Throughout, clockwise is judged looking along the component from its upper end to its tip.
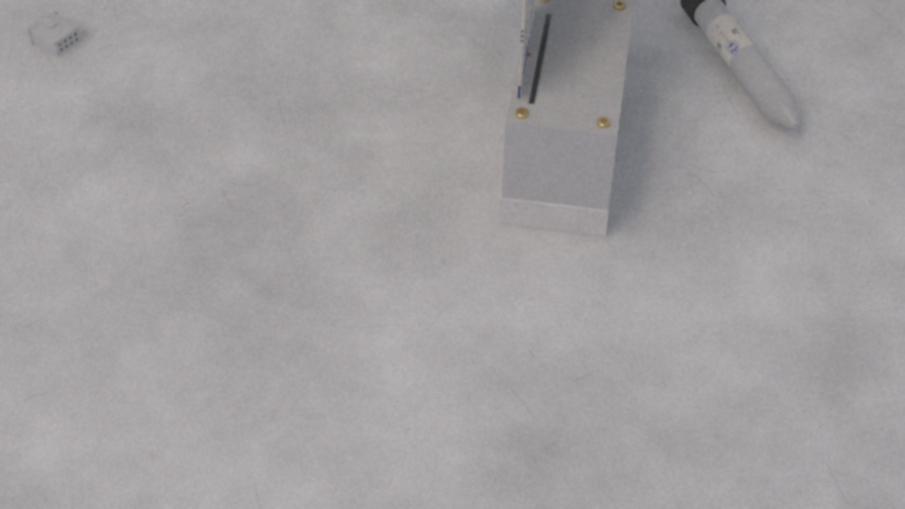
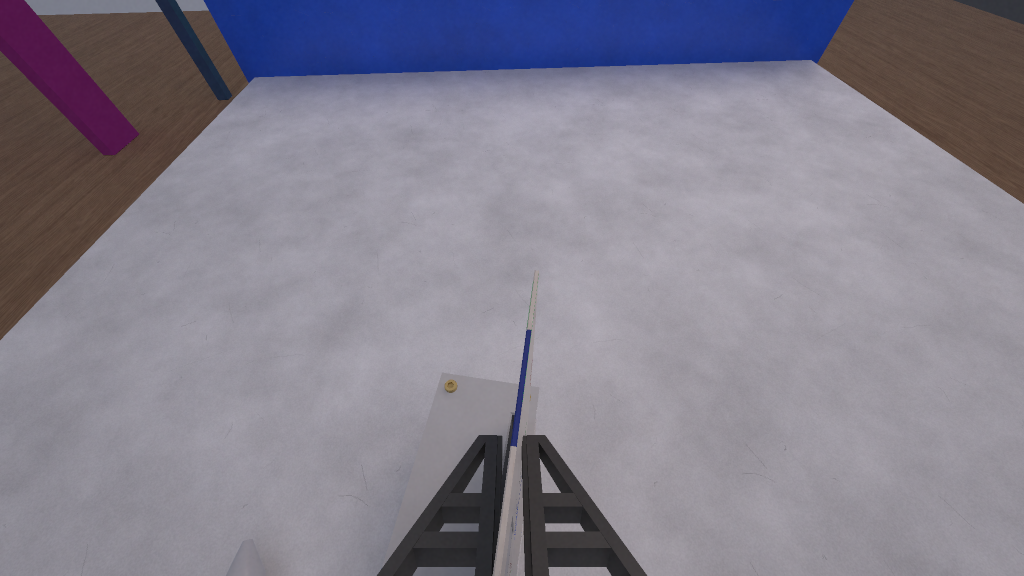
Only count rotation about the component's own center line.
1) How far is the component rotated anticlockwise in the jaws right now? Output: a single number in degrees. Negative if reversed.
-8
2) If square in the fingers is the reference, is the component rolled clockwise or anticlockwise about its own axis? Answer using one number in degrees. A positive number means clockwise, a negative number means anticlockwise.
8
